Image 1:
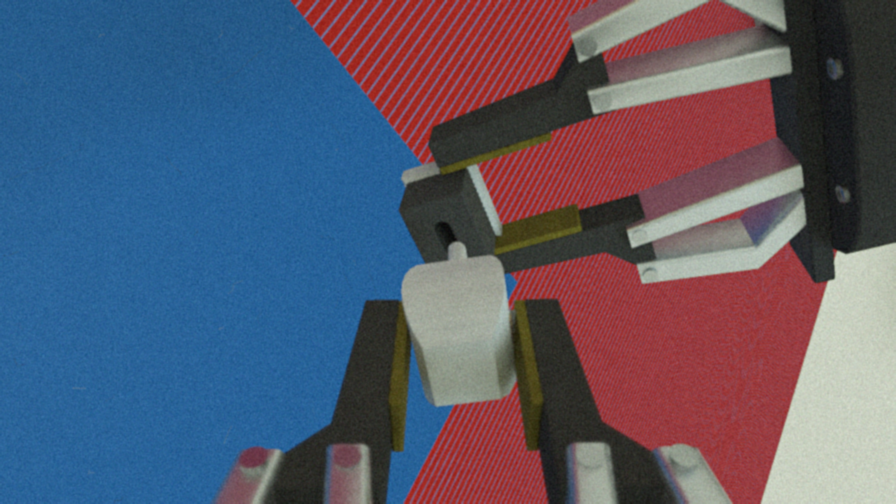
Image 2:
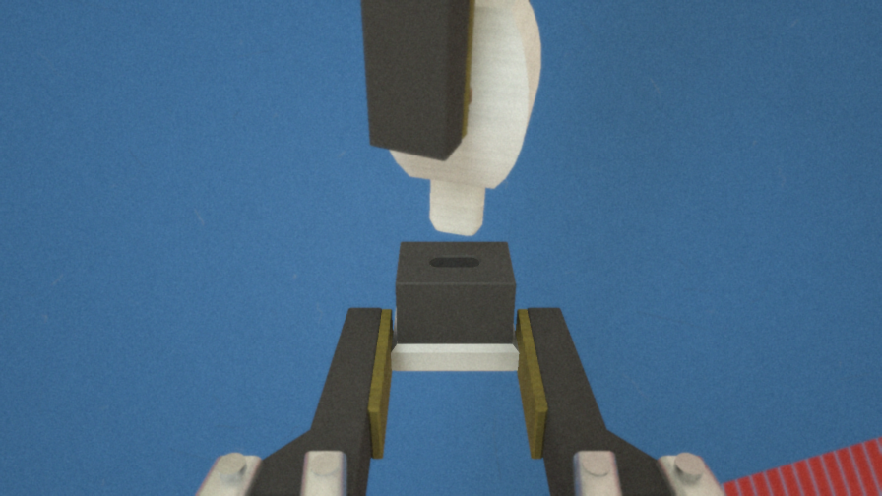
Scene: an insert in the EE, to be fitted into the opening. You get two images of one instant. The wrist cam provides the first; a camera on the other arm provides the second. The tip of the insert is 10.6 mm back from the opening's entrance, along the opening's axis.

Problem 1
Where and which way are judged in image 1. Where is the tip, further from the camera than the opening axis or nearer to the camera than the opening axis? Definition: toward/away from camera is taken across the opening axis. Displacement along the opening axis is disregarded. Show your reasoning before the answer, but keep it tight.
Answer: Image 1: tip at (458, 256), opening at (446, 238)
Image 2: tip at (455, 228), opening at (454, 260)
Let g be the gap along the axis, d the offset away from image 1's camera, and s the offset to the right in image 1
s ≈ 4.1 mm
In image 1 it looks 4.0 mm out along the axis: 0.56 g + 0.83 d - 0.02 s = 4.0
In image 2 it looks 6.8 mm out along the axis: 0.87 g + 0.23 d - 0.44 s = 6.8
Solving: g = 10.5 mm, d = -2.1 mm
Answer: nearer
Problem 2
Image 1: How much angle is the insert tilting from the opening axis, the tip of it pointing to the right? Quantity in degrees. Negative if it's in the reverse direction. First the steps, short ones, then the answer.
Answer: Tip at (458, 256)
30 mm back along its center line: (460, 322)
If it were straight, that would be at (447, 330)
The difference has a component of 11.9 px to the right
At about 4.3 px/mm, that's 11.9 / 4.3 = 2.8 mm
Its back end leans asin(2.8 / 30) = 5° that way, so its tip points to the left
Answer: -5
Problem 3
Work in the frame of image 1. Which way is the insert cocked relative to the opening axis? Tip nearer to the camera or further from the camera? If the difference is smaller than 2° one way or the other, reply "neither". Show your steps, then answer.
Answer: If it were straight, the insert would be seen about 36° from end-on
It's seen about 31° from end-on
Its back end leans 36 - 31 = 5° nearer to the camera, so its tip points further from the camera
Answer: further
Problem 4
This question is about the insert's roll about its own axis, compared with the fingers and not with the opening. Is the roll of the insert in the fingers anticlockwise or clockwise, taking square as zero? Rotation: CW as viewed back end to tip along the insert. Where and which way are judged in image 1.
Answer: anticlockwise
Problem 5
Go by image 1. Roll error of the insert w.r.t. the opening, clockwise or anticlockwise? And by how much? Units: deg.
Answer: clockwise, 13°
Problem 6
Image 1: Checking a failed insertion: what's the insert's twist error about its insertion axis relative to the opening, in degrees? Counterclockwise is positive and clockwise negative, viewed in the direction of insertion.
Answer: -13°
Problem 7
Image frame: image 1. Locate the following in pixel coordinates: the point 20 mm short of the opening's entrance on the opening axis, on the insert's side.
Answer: (439, 281)
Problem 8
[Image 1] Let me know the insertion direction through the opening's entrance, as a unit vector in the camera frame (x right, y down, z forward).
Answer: [0.10, -0.57, 0.81]
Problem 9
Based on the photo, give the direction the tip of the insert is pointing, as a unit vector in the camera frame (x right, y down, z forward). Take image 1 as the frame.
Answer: [0.00, -0.51, 0.86]
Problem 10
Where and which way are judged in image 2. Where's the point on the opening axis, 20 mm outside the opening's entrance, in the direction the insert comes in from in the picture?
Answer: (455, 179)
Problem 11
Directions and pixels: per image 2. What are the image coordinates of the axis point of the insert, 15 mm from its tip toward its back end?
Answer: (459, 166)
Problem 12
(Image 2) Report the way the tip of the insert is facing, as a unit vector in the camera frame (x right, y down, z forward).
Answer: [-0.03, 0.81, 0.59]
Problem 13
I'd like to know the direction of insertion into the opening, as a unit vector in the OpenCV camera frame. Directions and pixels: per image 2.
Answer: [0.00, 0.88, 0.48]
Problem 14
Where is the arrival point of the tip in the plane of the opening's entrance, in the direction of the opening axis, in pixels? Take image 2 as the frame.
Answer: (454, 271)
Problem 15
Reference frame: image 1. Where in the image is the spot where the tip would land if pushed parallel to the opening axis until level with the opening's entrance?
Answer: (461, 234)
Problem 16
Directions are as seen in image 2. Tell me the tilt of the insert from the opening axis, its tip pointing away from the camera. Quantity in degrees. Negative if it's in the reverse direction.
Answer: 7
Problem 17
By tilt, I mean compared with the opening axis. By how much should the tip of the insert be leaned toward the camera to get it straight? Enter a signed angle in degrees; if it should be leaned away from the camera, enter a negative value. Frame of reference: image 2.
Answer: 7°
